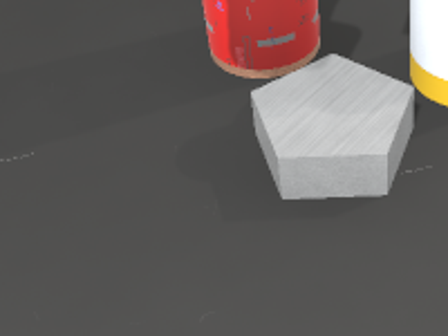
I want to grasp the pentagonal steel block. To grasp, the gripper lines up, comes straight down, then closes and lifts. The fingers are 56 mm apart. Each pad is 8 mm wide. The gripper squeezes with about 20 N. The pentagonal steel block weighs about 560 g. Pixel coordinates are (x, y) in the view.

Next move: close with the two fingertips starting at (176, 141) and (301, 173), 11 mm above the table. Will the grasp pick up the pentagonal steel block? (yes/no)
no
